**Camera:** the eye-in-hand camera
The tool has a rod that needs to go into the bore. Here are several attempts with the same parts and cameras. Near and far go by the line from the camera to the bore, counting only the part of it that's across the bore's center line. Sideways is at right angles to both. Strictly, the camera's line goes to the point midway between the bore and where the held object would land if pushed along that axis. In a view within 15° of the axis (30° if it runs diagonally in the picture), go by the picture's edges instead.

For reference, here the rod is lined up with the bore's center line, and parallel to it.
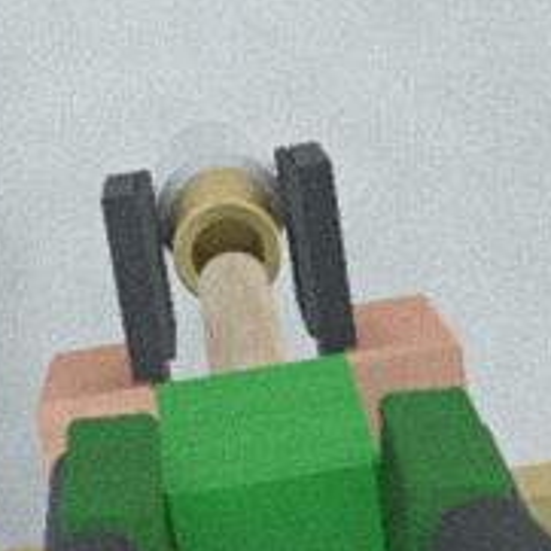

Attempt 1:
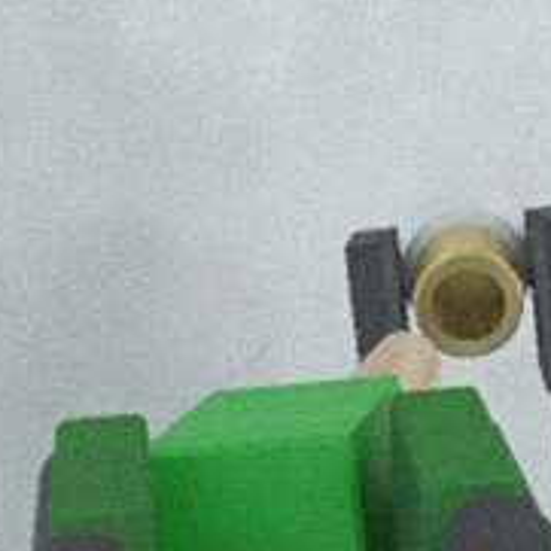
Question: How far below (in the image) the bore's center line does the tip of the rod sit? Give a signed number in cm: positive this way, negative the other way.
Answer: 0.38
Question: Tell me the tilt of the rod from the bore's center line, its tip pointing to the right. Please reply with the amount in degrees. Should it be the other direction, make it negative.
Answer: 8.4
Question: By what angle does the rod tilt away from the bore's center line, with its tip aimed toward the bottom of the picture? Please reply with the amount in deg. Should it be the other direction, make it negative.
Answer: 4.0
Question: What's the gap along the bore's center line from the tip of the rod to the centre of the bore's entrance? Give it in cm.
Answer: Unclear when looking along the axis: probably 0.00 to 2.10 cm. A side view would help.

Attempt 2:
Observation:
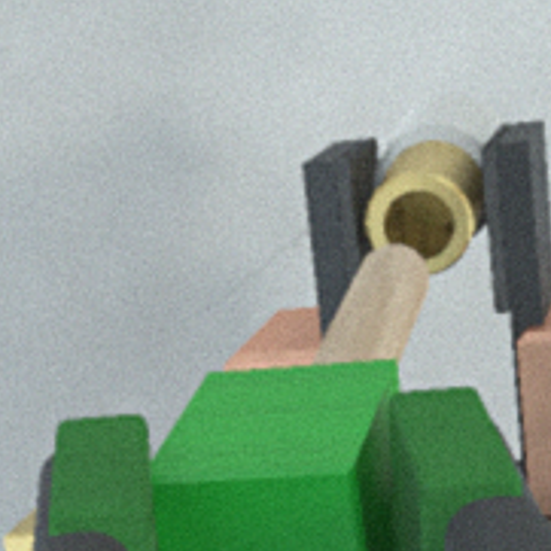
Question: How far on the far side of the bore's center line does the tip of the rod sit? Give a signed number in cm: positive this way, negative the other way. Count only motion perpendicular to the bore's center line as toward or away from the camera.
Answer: -0.01
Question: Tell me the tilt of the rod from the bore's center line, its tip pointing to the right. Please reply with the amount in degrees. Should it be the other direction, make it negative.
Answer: 0.1
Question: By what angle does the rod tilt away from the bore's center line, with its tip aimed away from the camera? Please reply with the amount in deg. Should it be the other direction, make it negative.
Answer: 0.0
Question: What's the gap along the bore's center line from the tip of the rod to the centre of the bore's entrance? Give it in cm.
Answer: 1.99 cm

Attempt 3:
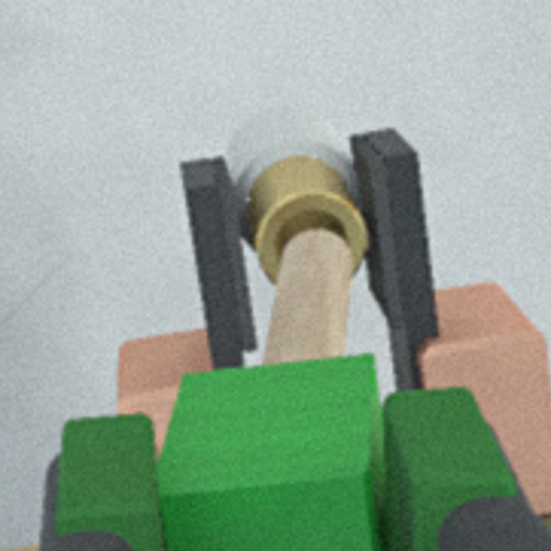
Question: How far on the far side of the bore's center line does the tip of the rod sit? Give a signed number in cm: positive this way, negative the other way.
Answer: -0.16
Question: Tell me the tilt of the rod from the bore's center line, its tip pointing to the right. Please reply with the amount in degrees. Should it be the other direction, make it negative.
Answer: 8.4
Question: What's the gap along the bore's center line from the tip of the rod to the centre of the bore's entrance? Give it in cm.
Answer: 1.08 cm

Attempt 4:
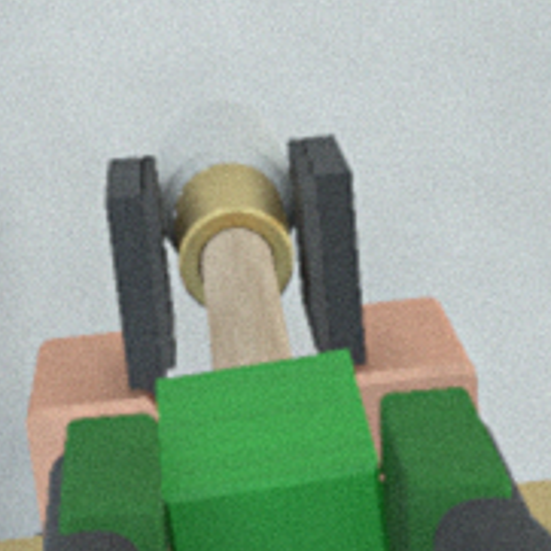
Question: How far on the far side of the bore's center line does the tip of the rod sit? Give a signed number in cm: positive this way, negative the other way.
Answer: -0.04
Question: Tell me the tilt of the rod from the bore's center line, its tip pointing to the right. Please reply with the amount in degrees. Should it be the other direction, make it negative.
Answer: 0.0
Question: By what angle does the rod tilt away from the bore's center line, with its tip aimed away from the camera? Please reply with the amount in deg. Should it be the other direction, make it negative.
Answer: 2.1
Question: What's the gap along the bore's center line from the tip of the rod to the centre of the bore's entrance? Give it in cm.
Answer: 0.06 cm

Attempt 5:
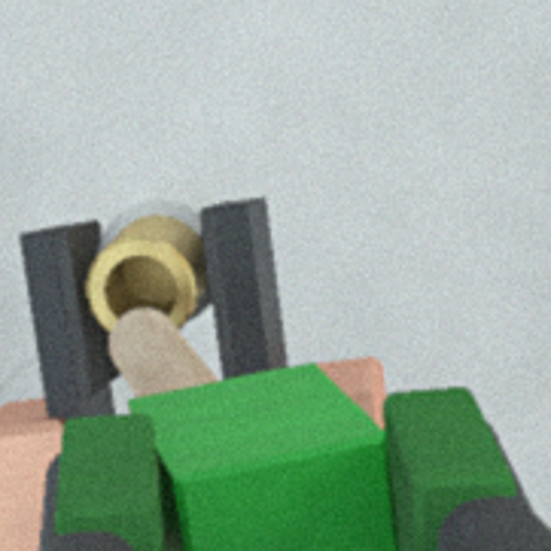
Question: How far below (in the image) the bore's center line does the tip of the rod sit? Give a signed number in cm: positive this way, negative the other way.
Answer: 0.31
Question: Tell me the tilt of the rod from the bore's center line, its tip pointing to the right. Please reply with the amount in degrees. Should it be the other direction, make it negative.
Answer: -17.1
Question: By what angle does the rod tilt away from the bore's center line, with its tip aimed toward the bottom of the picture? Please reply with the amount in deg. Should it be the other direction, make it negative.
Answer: -0.1
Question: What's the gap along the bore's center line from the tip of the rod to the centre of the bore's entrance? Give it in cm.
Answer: Unclear when looking along the axis: probably 0.00 to 2.00 cm. A side view would help.

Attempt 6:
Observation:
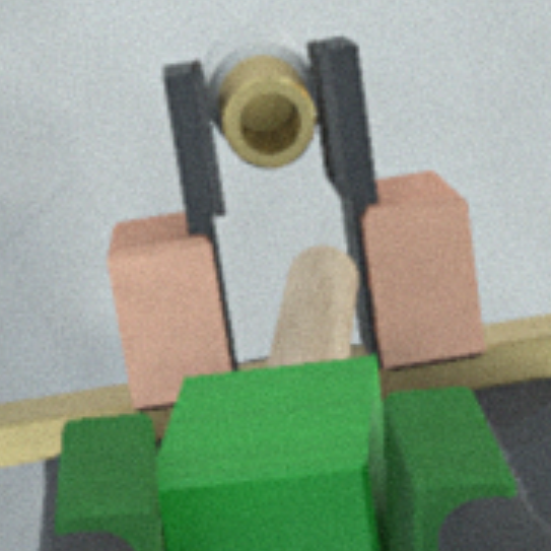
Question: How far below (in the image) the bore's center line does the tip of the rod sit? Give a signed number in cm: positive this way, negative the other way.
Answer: 0.36
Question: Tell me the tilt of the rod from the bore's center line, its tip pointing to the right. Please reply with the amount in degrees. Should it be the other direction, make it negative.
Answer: 8.4
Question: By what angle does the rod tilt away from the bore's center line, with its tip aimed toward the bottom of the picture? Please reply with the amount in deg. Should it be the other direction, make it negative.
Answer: -0.8
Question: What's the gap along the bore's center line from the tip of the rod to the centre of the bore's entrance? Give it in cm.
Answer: Unclear when looking along the axis: probably 4.20 to 6.80 cm. A side view would help.

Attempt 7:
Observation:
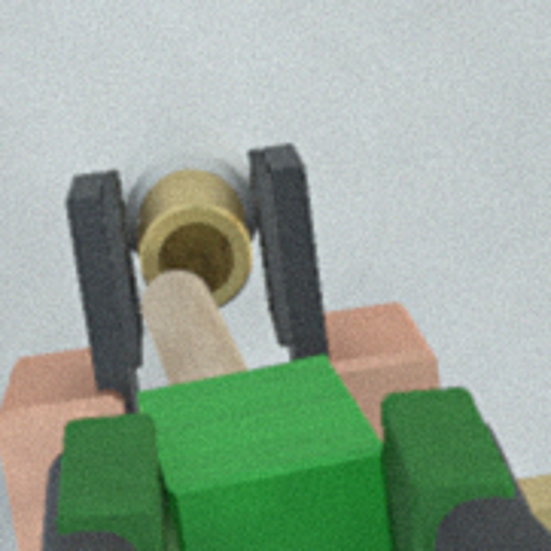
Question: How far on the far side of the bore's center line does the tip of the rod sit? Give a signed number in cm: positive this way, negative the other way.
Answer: 0.31
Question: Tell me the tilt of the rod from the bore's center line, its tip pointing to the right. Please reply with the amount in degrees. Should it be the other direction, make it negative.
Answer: -5.5
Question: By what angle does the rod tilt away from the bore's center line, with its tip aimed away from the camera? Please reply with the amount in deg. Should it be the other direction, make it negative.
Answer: 1.6
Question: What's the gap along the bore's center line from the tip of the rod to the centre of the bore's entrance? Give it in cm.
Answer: 0.51 cm
